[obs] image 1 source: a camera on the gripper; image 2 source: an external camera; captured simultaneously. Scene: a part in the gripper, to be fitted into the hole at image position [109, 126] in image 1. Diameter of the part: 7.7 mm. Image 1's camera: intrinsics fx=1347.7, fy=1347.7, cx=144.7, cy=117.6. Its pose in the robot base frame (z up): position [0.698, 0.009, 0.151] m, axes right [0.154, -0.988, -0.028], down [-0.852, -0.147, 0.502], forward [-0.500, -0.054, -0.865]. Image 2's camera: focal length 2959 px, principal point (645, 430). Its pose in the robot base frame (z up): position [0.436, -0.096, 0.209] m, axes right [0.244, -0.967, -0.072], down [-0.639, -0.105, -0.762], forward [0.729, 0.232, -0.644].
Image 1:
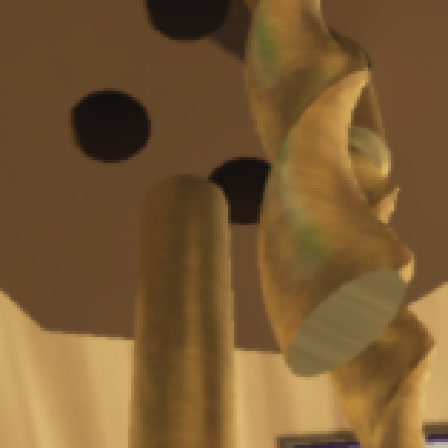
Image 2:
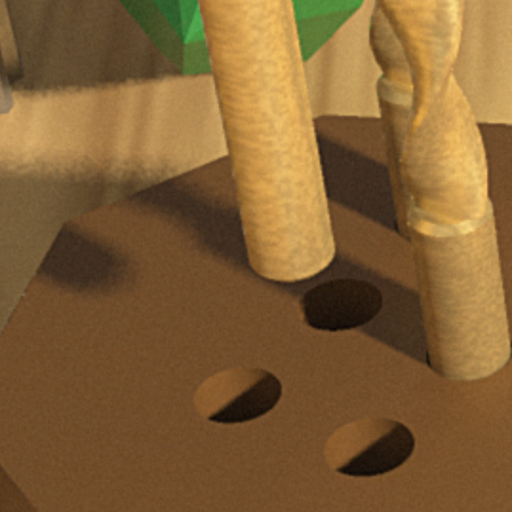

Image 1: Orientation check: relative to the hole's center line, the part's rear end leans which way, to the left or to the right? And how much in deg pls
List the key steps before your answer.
Leading end at (184, 206)
20 mm back along its center line: (183, 353)
If it were straight, that would be at (183, 353)
The difference has a component of 0.0 px to the left
At about 13.19 px/mm, that's 0.0 / 13.19 = 0.0 mm
Its rear end leans asin(0.0 / 20) = 0° that way
Answer: 0°

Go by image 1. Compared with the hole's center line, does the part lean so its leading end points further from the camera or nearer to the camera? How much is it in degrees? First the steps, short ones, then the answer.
If it were straight, the part would be seen about 34° from end-on
It's seen about 34° from end-on
Its rear end leans 34 - 34 = 0°
Answer: 0°

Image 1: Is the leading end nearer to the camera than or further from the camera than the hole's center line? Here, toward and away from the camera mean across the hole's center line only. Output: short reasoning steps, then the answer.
Image 1: leading end at (184, 206), hole at (109, 126)
Image 2: leading end at (293, 260), hole at (237, 395)
Let g be the gap along the axis, d the offset away from image 1's camera, and s the offset to the right in image 1
s ≈ 7.4 mm
In image 1 it looks 6.3 mm out along the axis: 0.51 g + 0.86 d - 0.05 s = 6.3
In image 2 it looks 10.8 mm out along the axis: 0.79 g - 0.58 d - 0.22 s = 10.8
Solving: g = 14.9 mm, d = -1.1 mm
Answer: nearer
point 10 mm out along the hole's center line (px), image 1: (104, 181)
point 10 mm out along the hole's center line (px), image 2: (220, 310)
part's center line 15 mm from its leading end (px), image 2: (267, 123)
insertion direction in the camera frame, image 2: [0.07, 0.76, 0.64]
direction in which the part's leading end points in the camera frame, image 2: [0.07, 0.76, 0.64]
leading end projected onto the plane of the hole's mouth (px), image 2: (317, 389)
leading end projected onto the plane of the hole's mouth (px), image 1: (184, 120)
